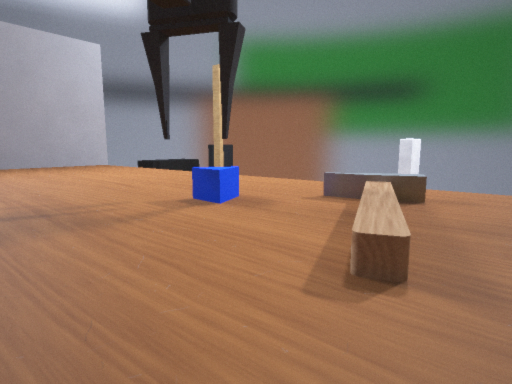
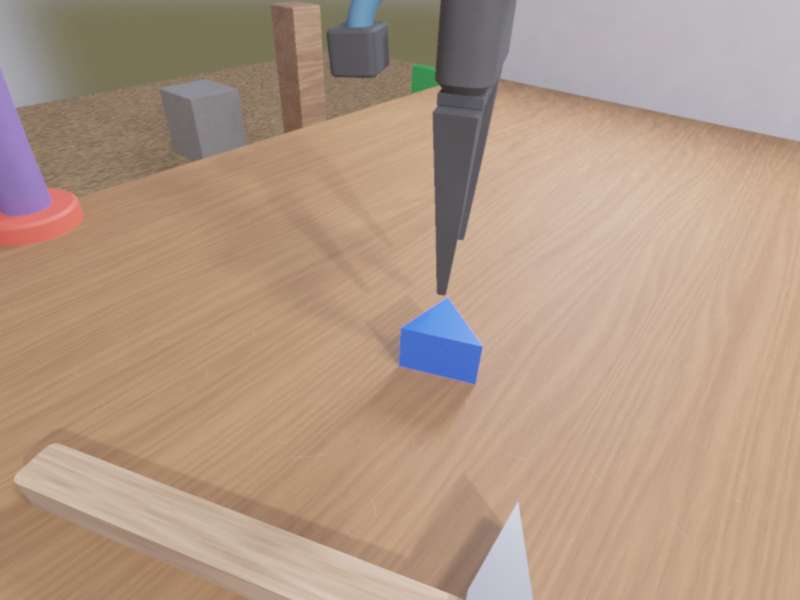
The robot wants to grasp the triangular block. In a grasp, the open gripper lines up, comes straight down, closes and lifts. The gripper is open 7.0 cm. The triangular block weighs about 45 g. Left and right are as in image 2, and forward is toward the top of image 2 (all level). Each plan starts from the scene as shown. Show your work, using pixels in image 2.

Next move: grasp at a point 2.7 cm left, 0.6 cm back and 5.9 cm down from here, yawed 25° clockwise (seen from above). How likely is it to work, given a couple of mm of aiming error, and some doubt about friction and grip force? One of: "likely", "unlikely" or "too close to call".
Open fingertips: (378, 354) and (436, 310)
Their height above the table: 1.2 cm
Way in: clear.
Between the pads: nothing. They close 0.9 cm to the side of it.
Answer: unlikely

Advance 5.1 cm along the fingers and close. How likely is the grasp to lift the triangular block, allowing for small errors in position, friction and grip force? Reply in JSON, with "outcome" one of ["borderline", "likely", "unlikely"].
Open fingertips: (436, 348) and (453, 293)
Their height above the table: 1.9 cm
Way in: a finger hits the triangular block at (434, 330).
Answer: {"outcome": "unlikely"}

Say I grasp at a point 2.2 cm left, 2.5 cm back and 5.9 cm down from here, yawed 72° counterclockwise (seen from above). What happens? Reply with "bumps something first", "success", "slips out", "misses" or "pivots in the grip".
Open fingertips: (379, 329) and (459, 367)
Their height above the table: 1.1 cm
Way in: a finger hits the triangular block at (463, 342).
Answer: bumps something first

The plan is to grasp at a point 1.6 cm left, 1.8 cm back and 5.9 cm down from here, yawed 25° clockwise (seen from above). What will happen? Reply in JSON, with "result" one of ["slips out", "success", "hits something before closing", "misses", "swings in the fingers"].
Open fingertips: (394, 366) and (451, 320)
Their height above the table: 1.2 cm
Way in: clear.
The fingers overlap it by 2.5 cm from their tips.
Width at the pads: 5.0 cm
Once gripped, the pads press on it about 25° from head-on.
Weight: about 45 g
Center of mass: (441, 342), 1.6 cm horizontally from the middle of where it's gripped
The pads can hold that.
Answer: {"result": "success"}

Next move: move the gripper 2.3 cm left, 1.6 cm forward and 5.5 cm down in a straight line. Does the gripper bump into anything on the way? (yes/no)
Path of the gripper's tip: (451, 264) to (414, 309)
Height above the table: 7.0 cm to 1.6 cm
After 3.8 cm, a finger hits the triangular block at (413, 320).
Answer: yes
